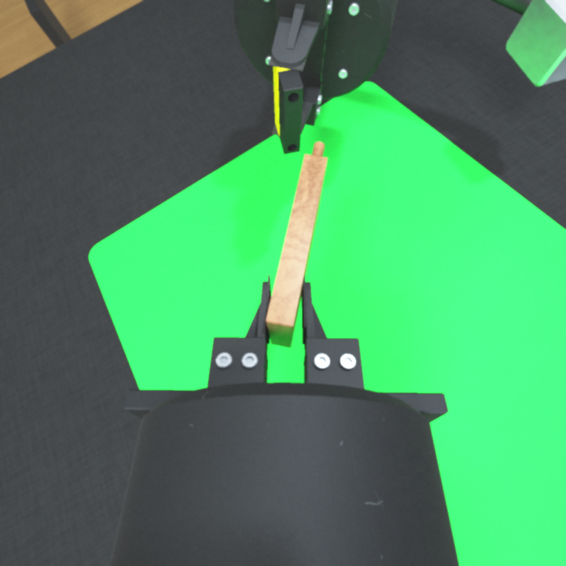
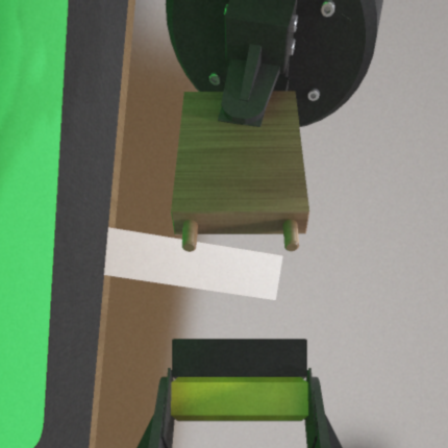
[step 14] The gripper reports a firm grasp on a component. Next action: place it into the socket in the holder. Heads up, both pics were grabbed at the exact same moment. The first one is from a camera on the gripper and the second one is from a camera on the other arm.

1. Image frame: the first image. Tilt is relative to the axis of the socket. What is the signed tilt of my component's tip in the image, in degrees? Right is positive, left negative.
24°
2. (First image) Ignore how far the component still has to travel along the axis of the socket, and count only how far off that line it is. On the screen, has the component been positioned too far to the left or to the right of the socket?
It has been positioned too far to the right.
